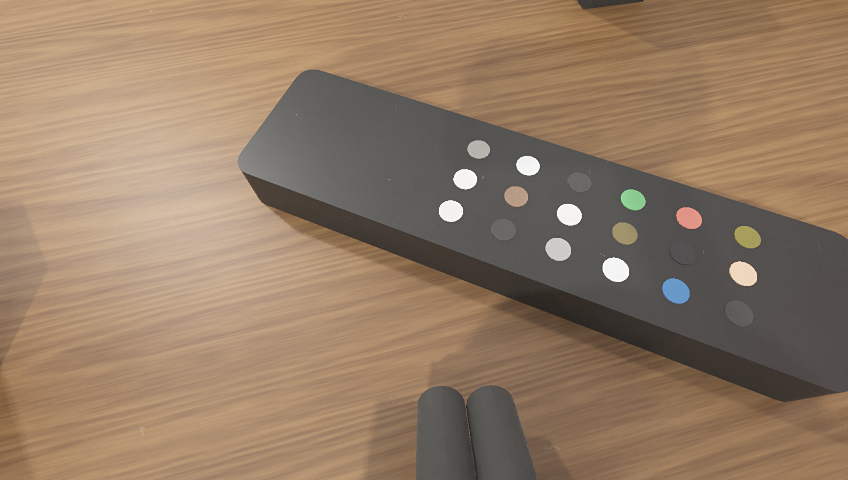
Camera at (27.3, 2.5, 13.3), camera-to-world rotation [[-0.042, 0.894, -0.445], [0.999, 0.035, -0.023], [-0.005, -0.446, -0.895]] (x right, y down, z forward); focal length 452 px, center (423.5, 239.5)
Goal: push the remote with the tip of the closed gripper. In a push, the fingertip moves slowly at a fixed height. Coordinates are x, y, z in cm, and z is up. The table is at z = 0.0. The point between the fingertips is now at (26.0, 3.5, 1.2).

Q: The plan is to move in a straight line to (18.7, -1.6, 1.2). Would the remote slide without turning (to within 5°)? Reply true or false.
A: false

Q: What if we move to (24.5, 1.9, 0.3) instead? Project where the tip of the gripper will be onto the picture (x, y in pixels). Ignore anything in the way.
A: (407, 353)
